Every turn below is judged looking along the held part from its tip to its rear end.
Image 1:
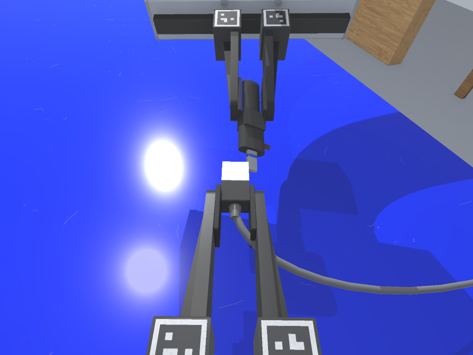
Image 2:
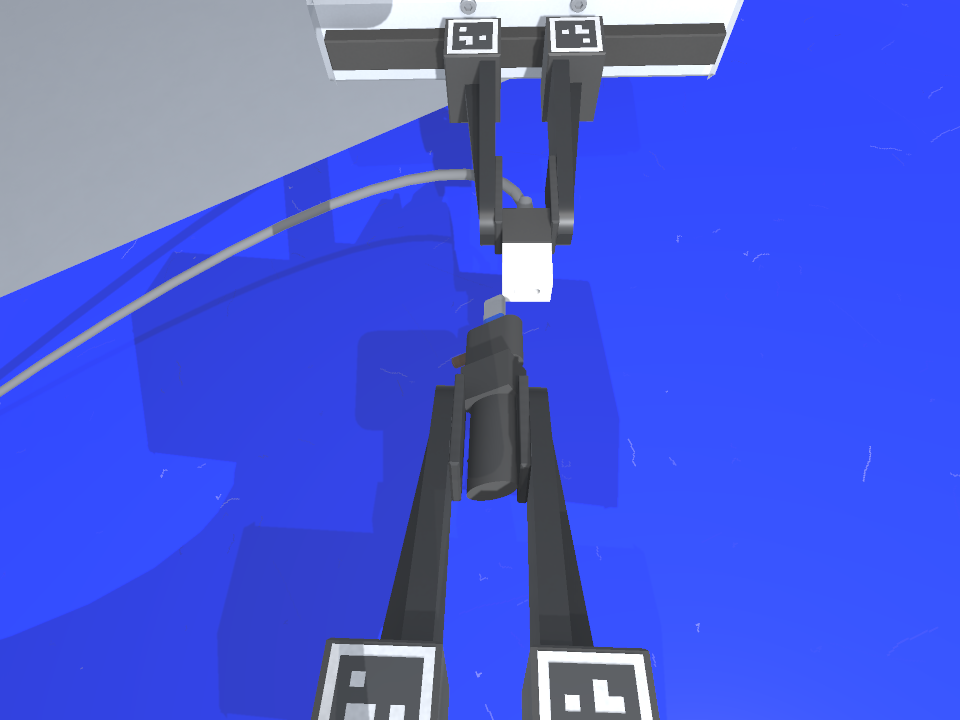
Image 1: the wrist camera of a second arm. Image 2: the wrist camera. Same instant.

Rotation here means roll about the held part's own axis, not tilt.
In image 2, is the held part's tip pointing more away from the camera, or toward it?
Away
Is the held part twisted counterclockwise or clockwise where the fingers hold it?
Clockwise
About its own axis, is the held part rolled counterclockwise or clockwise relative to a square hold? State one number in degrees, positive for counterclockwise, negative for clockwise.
-31
